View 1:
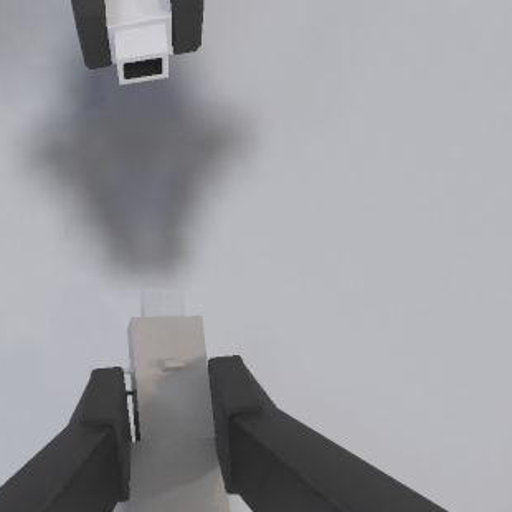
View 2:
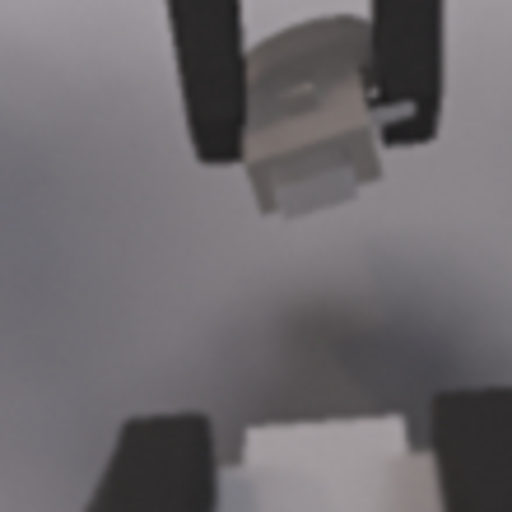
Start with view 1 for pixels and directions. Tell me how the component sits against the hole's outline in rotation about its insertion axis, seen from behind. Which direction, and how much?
Clockwise, 13 degrees
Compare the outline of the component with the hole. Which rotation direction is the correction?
Counterclockwise
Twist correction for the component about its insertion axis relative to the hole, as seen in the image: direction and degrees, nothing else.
counterclockwise 13°
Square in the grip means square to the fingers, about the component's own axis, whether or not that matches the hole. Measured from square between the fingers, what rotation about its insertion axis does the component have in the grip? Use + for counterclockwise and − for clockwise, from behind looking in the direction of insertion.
-13°
